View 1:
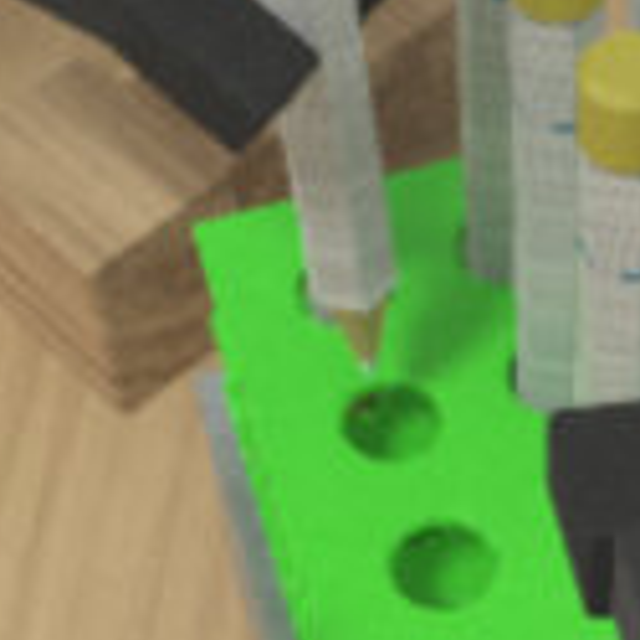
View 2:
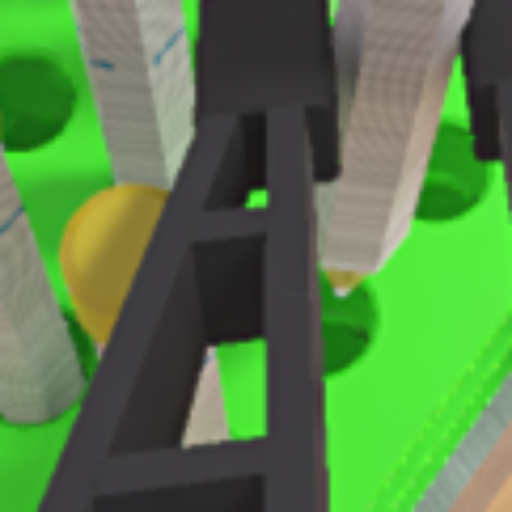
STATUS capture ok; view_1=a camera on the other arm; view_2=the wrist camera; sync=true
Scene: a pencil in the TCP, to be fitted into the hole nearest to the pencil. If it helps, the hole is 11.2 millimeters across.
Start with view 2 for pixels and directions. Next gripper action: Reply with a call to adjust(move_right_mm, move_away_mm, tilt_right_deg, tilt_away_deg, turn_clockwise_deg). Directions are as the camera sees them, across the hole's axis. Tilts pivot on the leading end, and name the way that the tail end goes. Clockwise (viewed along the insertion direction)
adjust(-2.3, 0.5, -4, 0, 0)
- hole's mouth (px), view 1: (392, 416)
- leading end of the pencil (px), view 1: (371, 373)
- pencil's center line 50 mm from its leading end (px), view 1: (316, 69)
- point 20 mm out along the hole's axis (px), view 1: (382, 304)
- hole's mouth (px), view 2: (317, 318)
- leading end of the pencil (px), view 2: (340, 291)
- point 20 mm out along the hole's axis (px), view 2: (315, 252)
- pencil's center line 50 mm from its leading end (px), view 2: (386, 81)
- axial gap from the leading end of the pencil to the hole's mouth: 10.0 mm
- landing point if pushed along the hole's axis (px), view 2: (340, 323)
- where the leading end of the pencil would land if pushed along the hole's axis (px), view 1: (376, 428)
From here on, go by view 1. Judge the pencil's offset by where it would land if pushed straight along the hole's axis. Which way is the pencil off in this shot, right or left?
It's off to the left.
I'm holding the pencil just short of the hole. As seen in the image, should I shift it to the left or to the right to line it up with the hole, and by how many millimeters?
To the right, 1.9 mm
